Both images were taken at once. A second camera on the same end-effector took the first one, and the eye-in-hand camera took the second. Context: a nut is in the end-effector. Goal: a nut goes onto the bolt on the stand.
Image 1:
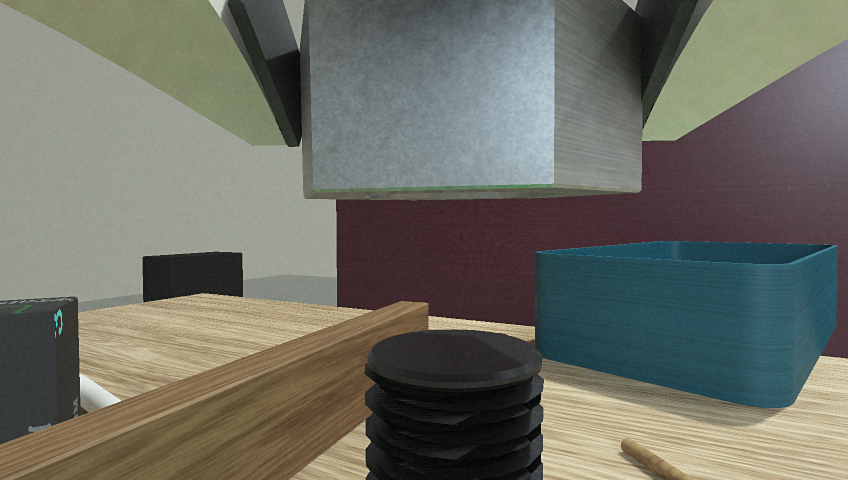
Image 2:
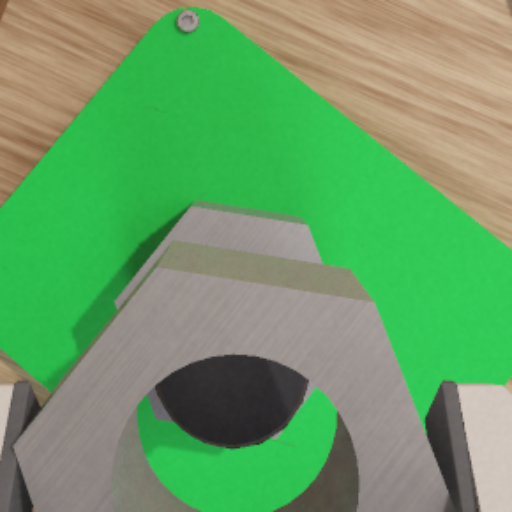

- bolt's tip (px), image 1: (453, 348)
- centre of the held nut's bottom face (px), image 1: (459, 196)
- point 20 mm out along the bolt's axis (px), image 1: (453, 197)
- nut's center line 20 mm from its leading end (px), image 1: (457, 39)
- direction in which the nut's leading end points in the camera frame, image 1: [0.01, 1.00, 0.06]
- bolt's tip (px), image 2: (232, 366)
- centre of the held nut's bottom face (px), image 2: (237, 412)
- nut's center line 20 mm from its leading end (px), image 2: (235, 481)
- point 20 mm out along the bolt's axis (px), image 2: (231, 407)
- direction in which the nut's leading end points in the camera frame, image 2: [0.00, 0.11, 0.99]
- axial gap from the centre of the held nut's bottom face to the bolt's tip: 20.2 mm
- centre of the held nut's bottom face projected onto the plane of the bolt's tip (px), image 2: (237, 369)
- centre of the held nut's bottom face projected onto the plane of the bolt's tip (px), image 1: (459, 349)
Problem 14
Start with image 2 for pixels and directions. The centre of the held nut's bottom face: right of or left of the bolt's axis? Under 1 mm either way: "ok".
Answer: ok
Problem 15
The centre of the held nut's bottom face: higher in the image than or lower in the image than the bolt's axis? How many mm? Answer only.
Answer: lower, 0.5 mm
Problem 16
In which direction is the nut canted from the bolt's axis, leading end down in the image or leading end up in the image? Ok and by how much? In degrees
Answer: up, 1.5 degrees
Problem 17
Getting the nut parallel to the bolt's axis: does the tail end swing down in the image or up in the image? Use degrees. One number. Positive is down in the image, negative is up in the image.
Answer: -1.5
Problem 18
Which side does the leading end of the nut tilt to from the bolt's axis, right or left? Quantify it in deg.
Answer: right, 0.5 degrees
